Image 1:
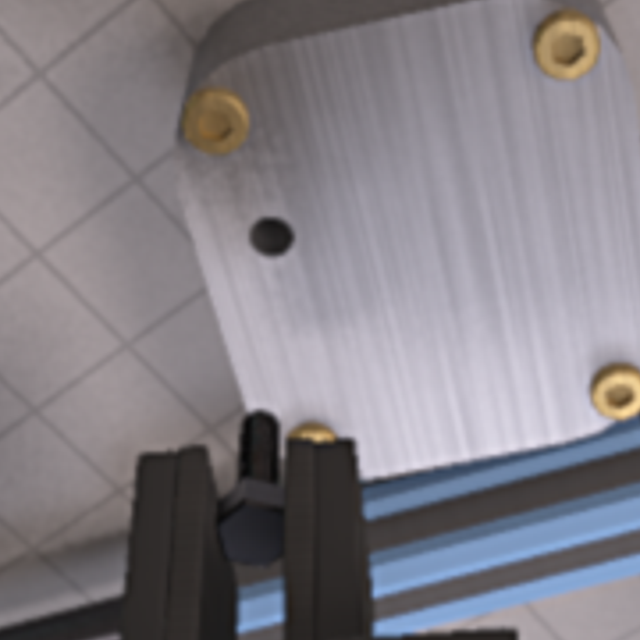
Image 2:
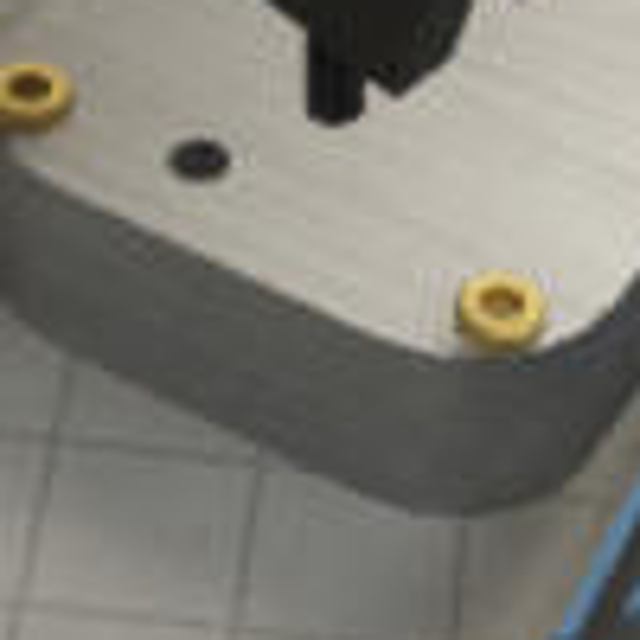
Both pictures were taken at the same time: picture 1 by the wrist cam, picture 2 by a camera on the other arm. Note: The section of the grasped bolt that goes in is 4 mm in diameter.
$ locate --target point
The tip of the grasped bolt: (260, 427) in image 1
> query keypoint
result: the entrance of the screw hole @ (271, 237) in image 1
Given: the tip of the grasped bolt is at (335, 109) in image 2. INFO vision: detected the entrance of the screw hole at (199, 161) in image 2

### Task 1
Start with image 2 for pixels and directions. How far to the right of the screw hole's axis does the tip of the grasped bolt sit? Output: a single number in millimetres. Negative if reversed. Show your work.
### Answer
Leading end at (335, 109), screw hole at (199, 161)
Gap along the axis ≈ 13.9 mm
Pushed straight in, it lands at (324, 264)
Its miss has a component of 130.1 px right
Scale that way ≈ 14.85 px/mm
Offset = 130.1 / 14.85 = 8.8 mm
So: 8.8
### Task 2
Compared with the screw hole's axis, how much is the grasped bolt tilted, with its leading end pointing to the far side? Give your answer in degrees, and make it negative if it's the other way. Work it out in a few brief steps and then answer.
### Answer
If it were straight, the grasped bolt would be seen about 47° from end-on
It's seen about 52° from end-on
Its rear end leans 52 - 47 = 5° to the far side, so its leading end points to the near side
So: -5
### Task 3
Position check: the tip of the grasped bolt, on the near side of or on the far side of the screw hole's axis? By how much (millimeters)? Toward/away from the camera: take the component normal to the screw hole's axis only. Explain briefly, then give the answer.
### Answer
Image 2: leading end at (335, 109), screw hole at (199, 161)
Image 1: leading end at (260, 427), screw hole at (271, 237)
Let g be the gap along the axis, d the offset away from image 2's camera, and s the offset to the right in image 2
s ≈ 8.8 mm
In image 2 it looks 3.5 mm out along the axis: 0.72 g + 0.69 d - 0.02 s = 3.5
In image 1 it looks 17.6 mm out along the axis: 0.44 g - 0.67 d + 0.6 s = 17.6
Solving: g = 13.9 mm, d = -9.2 mm
So: 9.2 mm to the near side
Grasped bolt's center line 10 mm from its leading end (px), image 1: (257, 478)
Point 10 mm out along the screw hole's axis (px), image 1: (267, 286)
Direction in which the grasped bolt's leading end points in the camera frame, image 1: [-0.05, -0.49, 0.87]
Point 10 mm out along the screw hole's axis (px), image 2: (202, 52)
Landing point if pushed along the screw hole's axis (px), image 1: (266, 351)
